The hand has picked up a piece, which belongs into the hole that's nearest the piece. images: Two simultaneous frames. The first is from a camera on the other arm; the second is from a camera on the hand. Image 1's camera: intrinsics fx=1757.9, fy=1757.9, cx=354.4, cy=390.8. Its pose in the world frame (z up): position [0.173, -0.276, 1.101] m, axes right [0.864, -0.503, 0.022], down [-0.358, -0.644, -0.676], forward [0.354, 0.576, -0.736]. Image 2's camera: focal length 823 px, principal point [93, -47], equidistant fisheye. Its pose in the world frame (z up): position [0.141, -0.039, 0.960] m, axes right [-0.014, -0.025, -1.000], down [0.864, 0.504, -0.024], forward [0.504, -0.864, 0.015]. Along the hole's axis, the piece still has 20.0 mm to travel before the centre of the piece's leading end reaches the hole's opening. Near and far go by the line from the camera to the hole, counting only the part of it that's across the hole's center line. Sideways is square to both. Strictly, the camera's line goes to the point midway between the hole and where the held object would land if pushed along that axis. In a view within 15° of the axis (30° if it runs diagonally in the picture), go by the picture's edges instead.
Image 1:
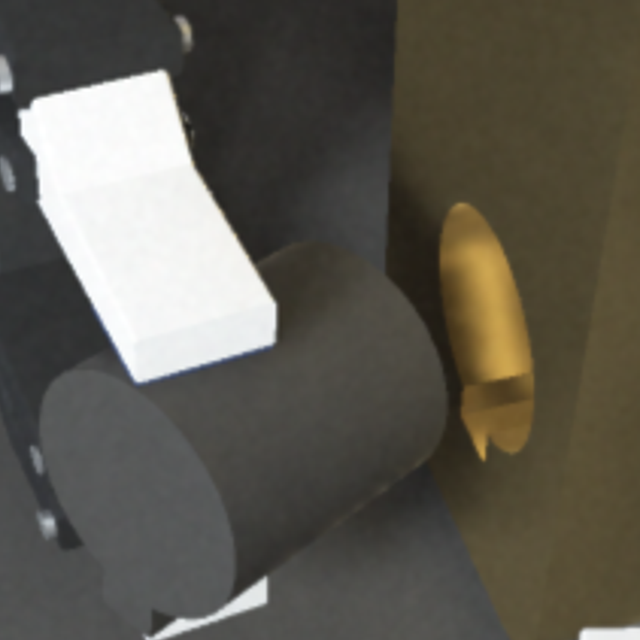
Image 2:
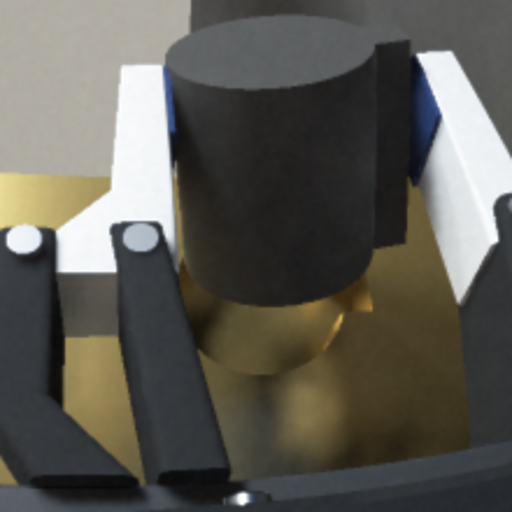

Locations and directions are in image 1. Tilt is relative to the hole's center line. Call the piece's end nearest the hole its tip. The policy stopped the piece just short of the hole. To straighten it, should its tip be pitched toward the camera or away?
Its tip should be pitched toward the camera.

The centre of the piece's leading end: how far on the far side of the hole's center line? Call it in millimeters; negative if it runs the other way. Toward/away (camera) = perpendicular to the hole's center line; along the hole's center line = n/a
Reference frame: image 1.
0.0

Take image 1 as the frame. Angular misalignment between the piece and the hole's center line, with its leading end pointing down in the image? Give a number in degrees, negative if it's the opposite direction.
-15.8
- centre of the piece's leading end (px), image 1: [347, 359]
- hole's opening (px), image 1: [484, 328]
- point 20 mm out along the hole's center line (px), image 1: [347, 359]
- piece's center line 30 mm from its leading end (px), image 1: [190, 460]
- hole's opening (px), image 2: [260, 294]
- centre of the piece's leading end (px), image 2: [278, 249]
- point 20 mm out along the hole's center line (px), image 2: [278, 249]
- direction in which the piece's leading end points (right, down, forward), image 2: [0.12, 0.97, 0.21]
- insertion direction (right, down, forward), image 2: [-0.01, 0.74, 0.67]
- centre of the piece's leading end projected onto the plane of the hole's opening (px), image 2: [259, 294]
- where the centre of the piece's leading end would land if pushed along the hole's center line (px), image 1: [484, 328]
